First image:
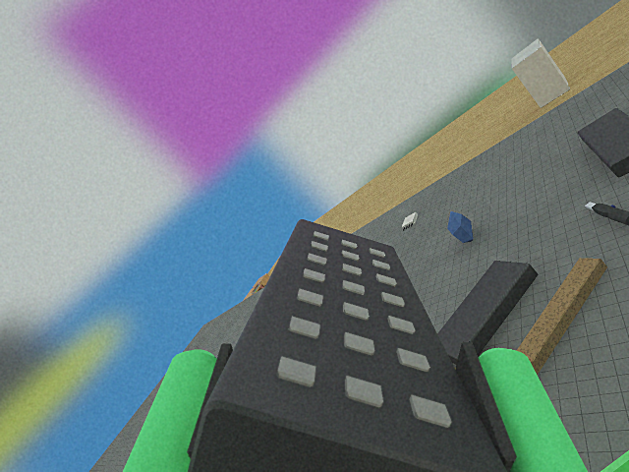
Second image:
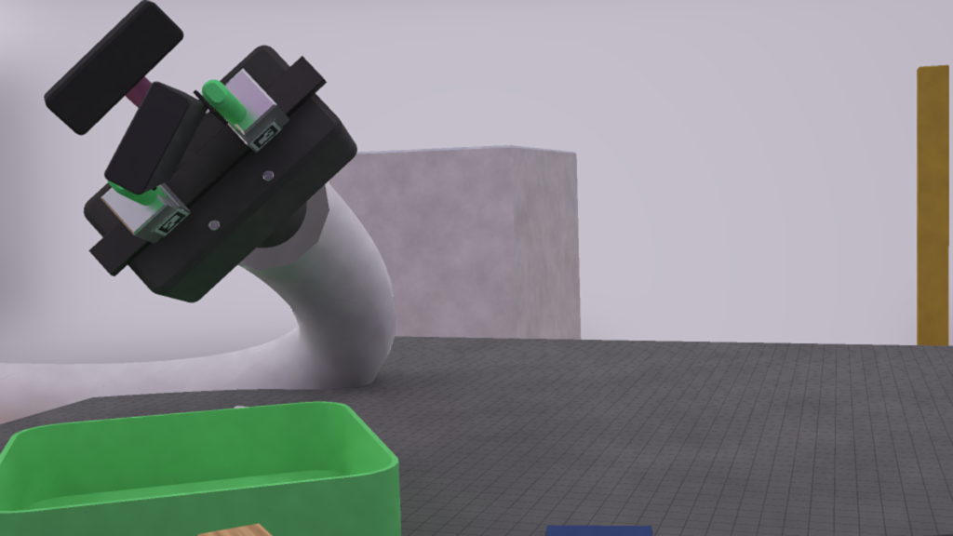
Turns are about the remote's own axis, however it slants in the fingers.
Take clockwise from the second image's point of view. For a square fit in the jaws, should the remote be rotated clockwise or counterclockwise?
Clockwise
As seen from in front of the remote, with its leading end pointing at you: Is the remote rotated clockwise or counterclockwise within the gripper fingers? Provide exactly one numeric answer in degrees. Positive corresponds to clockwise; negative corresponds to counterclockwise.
-19.0
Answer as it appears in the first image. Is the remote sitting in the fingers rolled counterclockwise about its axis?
No
